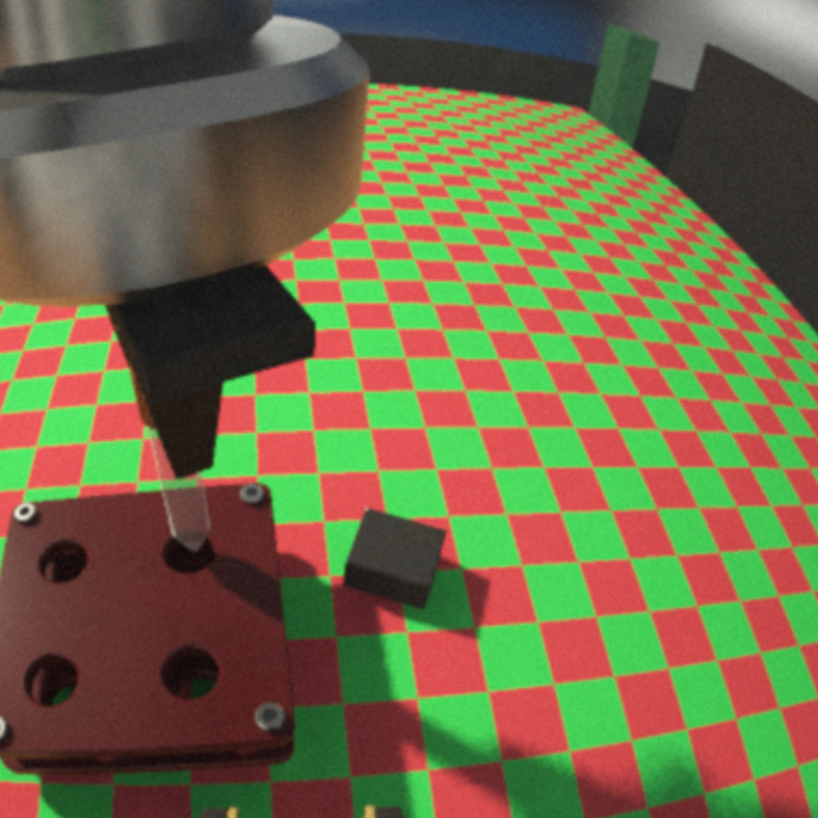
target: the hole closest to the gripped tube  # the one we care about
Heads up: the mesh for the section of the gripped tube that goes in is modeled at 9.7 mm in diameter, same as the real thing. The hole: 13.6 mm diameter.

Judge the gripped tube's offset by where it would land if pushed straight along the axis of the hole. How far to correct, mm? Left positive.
1.7 mm
